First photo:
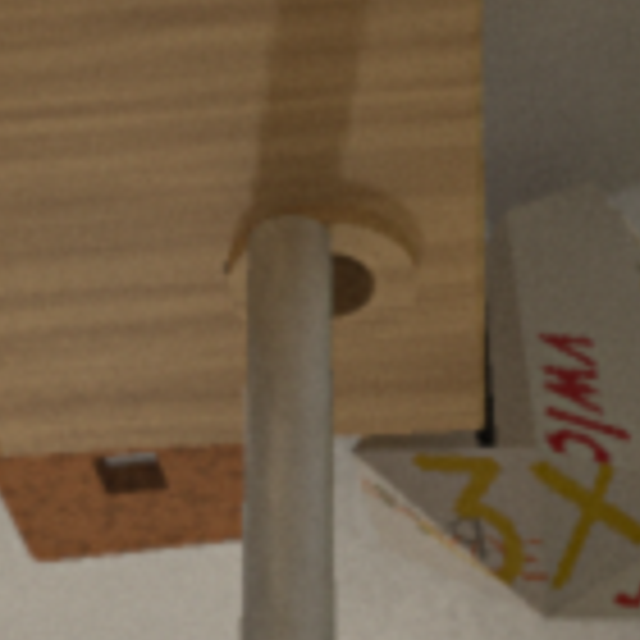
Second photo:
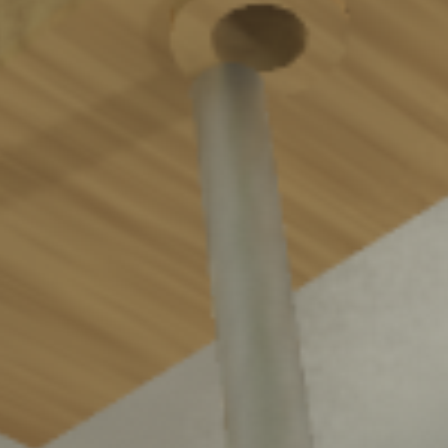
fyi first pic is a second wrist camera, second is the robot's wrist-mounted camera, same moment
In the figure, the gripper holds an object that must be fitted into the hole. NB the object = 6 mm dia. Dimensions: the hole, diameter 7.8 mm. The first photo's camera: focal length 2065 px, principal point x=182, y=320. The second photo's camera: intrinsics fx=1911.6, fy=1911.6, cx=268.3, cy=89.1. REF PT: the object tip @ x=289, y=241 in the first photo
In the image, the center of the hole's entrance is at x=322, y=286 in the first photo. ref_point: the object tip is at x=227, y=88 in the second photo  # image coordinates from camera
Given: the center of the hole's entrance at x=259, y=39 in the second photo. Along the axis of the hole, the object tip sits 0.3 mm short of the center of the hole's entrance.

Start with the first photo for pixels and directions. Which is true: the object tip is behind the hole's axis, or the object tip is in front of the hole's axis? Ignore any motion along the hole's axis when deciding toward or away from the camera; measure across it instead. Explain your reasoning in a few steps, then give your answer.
The first photo: tip at x=289, y=241, hole at x=322, y=286
The second photo: tip at x=227, y=88, hole at x=259, y=39
Let g be the gap along the axis, d the offset away from the first photo's camera, and s the offset to the right in the first photo
s ≈ -2.3 mm
In the first photo it looks -3.4 mm out along the axis: 0.76 g + 0.65 d + 0.01 s = -3.4
In the second photo it looks 3.9 mm out along the axis: 0.71 g - 0.44 d - 0.54 s = 3.9
Solving: g = 0.3 mm, d = -5.6 mm
Final answer: In front
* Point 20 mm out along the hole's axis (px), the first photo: x=330, y=508
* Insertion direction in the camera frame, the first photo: [0.01, -0.77, 0.64]
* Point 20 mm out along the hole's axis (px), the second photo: x=271, y=235
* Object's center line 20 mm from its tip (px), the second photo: x=250, y=281
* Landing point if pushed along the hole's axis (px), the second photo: x=227, y=86
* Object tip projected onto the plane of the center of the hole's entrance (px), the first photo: x=289, y=238
